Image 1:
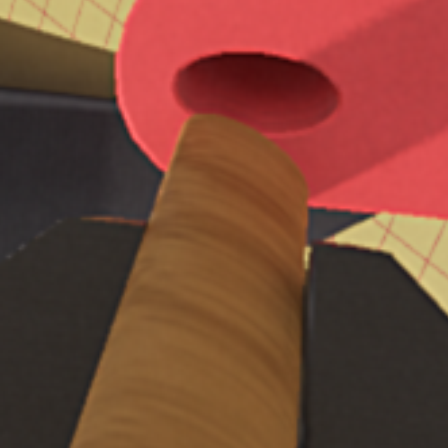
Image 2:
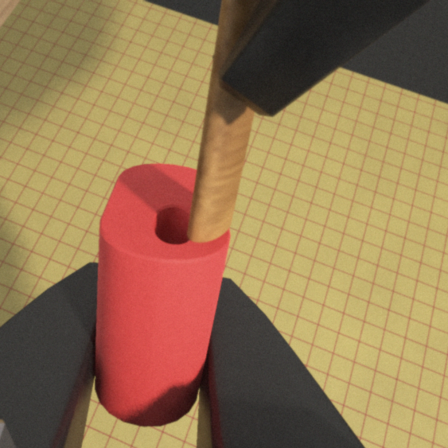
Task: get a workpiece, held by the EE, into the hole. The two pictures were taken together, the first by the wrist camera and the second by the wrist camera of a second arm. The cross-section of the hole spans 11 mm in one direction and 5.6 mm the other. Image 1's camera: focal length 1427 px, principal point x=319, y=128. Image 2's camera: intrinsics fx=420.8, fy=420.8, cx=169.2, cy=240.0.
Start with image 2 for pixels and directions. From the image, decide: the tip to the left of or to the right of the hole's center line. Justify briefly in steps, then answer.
Tip at x=210, y=226, hole at x=174, y=222
Gap along the axis ≈ 0.3 mm
Pushed straight in, it lands at x=209, y=228
Its miss has a component of 35.8 px right
Scale that way ≈ 7.51 px/mm
Offset = 35.8 / 7.51 = 4.8 mm
=> Right

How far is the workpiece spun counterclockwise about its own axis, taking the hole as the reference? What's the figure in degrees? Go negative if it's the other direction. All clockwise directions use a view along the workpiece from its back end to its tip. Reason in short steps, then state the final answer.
Across its tip, its midline runs from x=195, y=220 to x=225, y=231
Matched to the hole, that would run from x=193, y=224 to x=226, y=228
So it's rolled about 28° clockwise
=> -28

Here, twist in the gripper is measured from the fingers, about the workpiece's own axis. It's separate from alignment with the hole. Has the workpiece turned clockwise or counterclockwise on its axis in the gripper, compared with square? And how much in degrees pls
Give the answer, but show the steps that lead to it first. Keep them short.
Across its tip, its midline runs from x=195, y=220 to x=225, y=231
Square in the fingers, that would run from x=193, y=224 to x=226, y=228
So it's rolled about 28° clockwise
=> Clockwise, 28°

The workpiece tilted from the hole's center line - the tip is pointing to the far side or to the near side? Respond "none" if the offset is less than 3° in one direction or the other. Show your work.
If it were straight, the workpiece would be seen about 63° from end-on
It's seen about 61° from end-on
Its back end leans 63 - 61 = 2° to the near side, so its tip points to the far side
=> none
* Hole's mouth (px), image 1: x=257, y=93
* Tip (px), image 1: x=245, y=162
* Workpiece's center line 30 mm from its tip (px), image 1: x=208, y=362
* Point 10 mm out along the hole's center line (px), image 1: x=253, y=139
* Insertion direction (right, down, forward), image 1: [-0.02, -0.29, 0.96]
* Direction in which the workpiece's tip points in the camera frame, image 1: [0.01, -0.29, 0.96]
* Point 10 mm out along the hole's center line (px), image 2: x=183, y=150
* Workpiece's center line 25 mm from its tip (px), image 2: x=248, y=14
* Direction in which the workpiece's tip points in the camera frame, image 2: [-0.11, 0.85, 0.52]
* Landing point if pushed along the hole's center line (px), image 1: x=245, y=160
